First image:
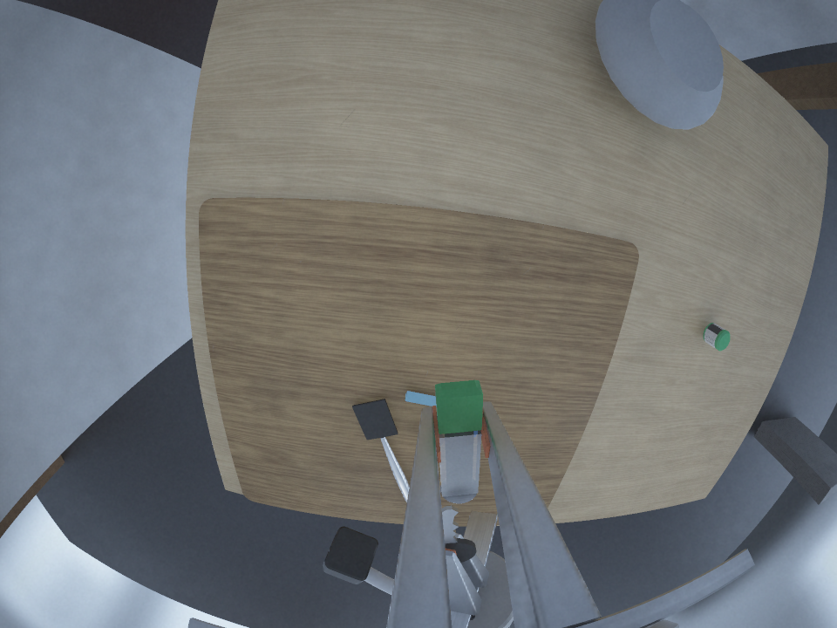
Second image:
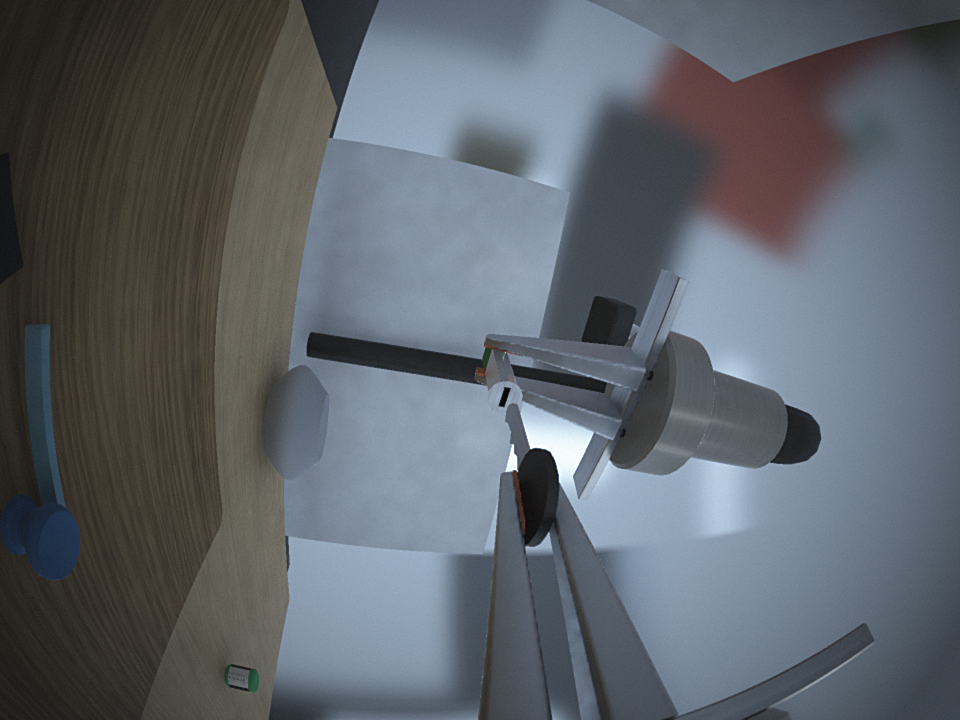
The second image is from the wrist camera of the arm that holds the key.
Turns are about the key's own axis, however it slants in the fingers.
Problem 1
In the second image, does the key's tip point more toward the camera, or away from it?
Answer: Away
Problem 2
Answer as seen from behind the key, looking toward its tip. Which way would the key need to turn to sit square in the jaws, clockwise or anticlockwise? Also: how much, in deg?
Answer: Anticlockwise, 21 degrees
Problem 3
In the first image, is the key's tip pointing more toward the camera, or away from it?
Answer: Toward
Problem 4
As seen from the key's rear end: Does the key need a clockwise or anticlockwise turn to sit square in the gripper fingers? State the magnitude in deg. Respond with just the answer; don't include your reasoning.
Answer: Anticlockwise, 21 degrees
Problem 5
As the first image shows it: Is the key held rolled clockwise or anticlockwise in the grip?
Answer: Anticlockwise
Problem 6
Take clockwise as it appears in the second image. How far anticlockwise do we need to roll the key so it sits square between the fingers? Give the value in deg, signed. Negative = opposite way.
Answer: +21
